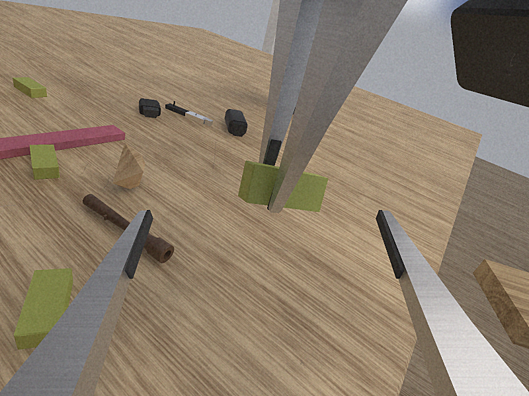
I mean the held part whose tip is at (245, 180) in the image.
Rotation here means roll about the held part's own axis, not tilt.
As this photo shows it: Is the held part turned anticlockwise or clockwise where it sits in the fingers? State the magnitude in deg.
16 degrees anticlockwise

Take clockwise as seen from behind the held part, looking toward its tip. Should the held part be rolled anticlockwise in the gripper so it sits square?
yes
